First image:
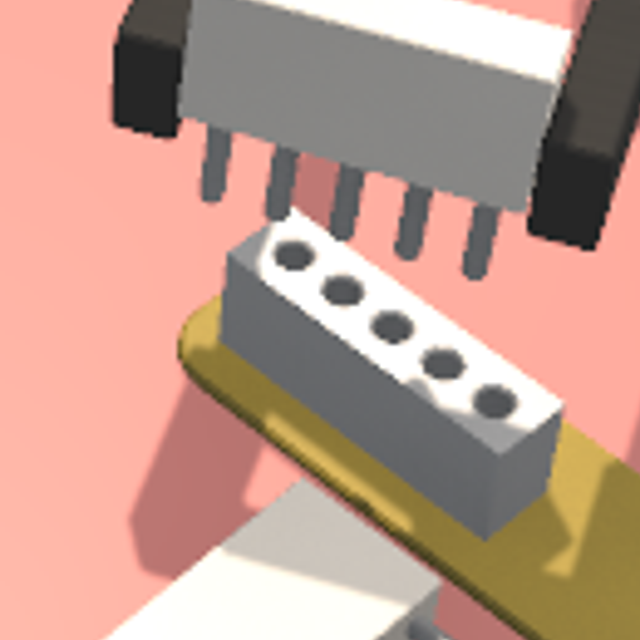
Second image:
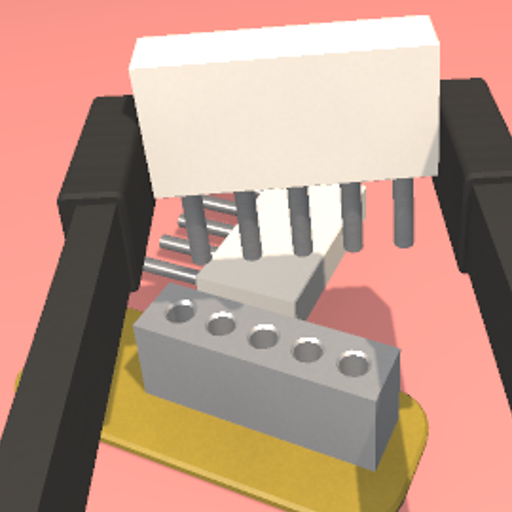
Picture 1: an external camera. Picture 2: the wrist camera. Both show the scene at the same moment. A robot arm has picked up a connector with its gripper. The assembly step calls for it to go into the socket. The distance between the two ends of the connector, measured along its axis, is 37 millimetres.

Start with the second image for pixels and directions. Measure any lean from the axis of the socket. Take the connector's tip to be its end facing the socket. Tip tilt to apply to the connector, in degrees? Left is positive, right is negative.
+2°

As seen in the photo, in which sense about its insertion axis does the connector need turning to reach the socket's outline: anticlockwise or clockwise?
clockwise

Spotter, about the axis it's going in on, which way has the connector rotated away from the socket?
Counterclockwise

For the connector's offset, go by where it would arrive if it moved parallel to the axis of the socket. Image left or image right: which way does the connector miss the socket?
Image right

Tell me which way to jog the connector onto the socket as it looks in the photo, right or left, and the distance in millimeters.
Left, 7.3 millimeters

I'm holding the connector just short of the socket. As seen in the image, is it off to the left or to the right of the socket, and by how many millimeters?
To the right, 7.3 mm

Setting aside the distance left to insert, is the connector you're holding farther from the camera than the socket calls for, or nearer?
Farther

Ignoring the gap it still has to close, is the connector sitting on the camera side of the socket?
No

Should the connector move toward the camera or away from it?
toward
